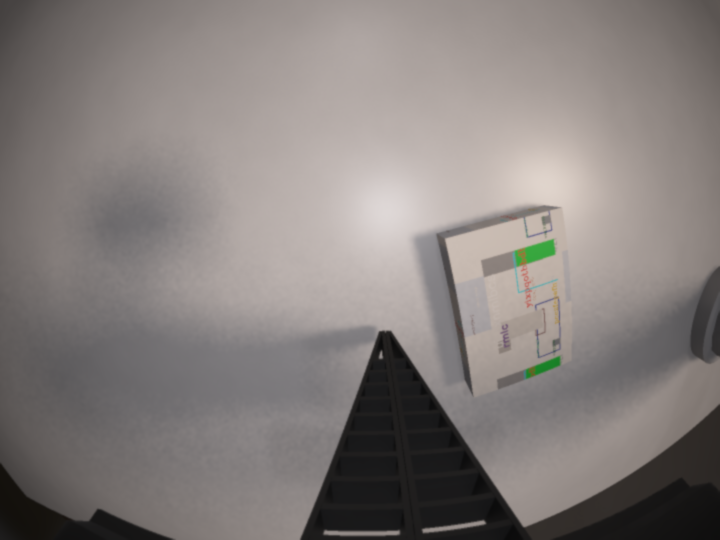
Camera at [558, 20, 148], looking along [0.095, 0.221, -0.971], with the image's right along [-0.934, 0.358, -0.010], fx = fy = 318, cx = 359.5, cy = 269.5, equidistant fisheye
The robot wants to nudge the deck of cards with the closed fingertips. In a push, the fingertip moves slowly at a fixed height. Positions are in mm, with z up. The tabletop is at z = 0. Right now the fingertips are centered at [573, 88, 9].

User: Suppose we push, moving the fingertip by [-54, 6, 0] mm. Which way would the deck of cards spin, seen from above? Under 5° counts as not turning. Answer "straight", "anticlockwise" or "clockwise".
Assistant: straight

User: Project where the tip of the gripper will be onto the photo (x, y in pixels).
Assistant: [490, 311]

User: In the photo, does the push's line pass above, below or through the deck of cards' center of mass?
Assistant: Through it
